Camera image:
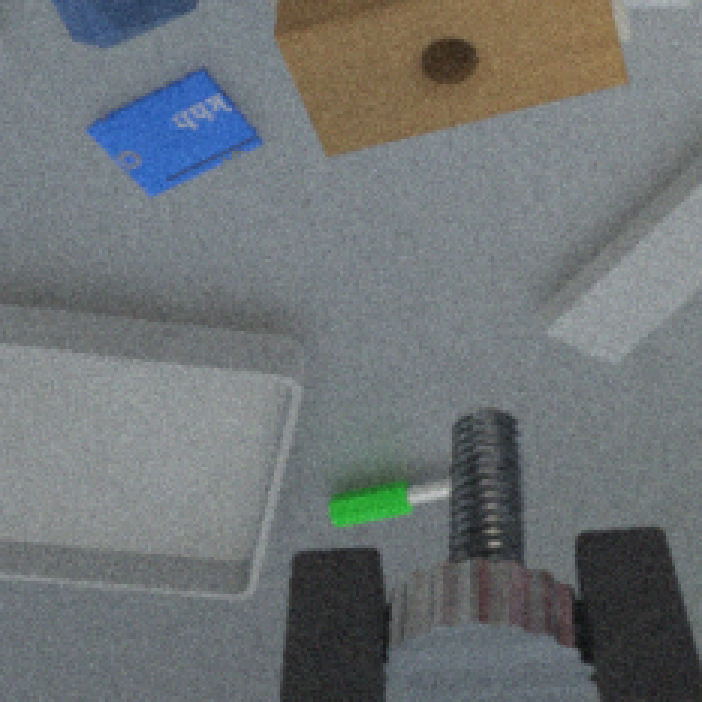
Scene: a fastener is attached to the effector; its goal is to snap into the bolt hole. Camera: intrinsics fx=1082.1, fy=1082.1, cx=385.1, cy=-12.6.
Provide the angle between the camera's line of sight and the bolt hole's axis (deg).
37.1

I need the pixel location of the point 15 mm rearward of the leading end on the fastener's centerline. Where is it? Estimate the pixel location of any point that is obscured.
(487, 563)

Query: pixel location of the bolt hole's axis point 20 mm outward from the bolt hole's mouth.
(459, 154)

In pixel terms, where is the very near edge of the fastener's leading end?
(485, 405)

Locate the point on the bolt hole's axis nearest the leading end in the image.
(487, 410)

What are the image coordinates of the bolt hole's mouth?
(449, 68)

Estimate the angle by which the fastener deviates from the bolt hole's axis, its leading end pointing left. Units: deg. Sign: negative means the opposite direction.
-5.5

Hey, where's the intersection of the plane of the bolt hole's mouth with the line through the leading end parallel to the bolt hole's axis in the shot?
(450, 83)

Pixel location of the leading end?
(487, 427)

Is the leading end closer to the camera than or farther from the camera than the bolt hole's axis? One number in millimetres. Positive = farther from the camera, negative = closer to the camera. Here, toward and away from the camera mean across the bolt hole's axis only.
2.8

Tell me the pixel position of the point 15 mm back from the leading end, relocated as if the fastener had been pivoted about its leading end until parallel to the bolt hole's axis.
(502, 563)

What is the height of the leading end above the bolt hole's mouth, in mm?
61.2
